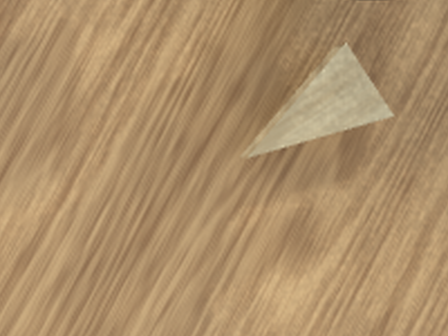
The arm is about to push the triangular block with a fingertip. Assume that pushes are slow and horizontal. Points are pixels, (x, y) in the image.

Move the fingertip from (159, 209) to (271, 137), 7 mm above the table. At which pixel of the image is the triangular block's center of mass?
(322, 106)

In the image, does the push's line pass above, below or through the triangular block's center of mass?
Through it

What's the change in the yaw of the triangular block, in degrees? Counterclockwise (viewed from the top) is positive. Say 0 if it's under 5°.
0
